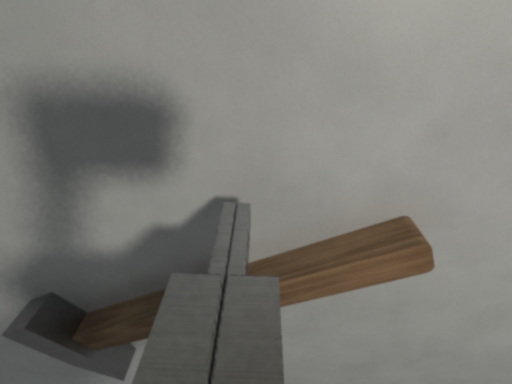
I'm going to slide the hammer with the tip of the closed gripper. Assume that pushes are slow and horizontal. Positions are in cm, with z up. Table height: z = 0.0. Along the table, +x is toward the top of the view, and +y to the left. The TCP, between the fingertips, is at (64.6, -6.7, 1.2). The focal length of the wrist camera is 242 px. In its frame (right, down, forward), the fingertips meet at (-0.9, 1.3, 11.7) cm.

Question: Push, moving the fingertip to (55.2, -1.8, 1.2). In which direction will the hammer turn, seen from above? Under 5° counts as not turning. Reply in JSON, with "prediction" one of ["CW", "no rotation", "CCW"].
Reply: {"prediction": "CW"}

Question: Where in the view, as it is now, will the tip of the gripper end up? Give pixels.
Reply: (174, 313)

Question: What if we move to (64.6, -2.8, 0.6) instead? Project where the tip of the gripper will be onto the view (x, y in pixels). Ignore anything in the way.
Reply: (161, 207)
